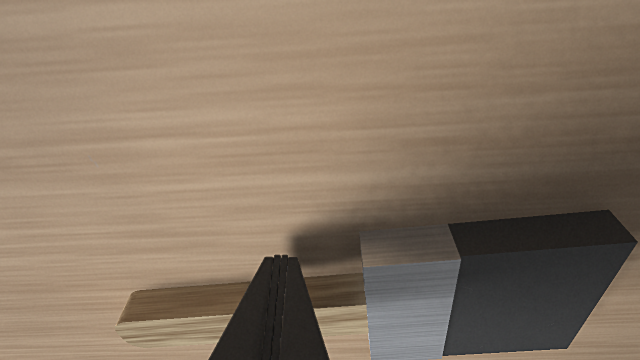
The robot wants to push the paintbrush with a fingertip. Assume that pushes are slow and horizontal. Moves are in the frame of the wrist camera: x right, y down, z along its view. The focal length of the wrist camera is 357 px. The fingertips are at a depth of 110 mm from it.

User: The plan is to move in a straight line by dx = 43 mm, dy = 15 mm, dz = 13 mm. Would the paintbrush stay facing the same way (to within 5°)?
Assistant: Yes.
